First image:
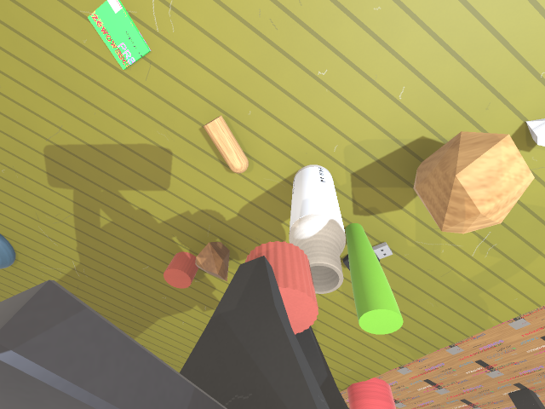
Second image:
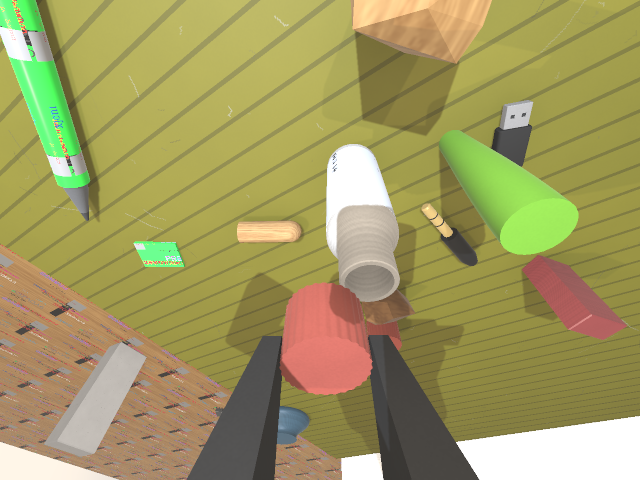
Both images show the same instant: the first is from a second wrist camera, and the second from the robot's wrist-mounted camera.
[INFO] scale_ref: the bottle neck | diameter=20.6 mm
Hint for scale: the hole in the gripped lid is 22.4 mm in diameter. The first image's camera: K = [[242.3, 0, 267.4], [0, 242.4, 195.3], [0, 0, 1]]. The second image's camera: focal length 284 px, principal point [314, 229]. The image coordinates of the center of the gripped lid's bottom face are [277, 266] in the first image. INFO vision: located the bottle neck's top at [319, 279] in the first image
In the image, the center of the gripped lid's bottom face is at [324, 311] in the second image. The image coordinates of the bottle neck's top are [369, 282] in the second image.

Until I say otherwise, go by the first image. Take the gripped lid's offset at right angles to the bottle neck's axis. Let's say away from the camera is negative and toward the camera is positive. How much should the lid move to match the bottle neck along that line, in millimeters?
-8.6 mm

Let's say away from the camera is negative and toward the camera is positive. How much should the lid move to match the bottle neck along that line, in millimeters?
-8.6 mm

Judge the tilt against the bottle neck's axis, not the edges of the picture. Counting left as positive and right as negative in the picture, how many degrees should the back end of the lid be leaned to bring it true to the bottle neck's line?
7°

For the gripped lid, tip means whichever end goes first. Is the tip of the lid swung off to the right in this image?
No.
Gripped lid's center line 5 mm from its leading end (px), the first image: [277, 275]
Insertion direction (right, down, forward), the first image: [0.13, -0.51, 0.85]
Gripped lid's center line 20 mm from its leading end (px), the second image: [325, 360]
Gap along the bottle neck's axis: 1.8 mm
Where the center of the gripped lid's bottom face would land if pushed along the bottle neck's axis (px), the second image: [324, 307]
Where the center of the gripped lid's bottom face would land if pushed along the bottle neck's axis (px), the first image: [277, 262]
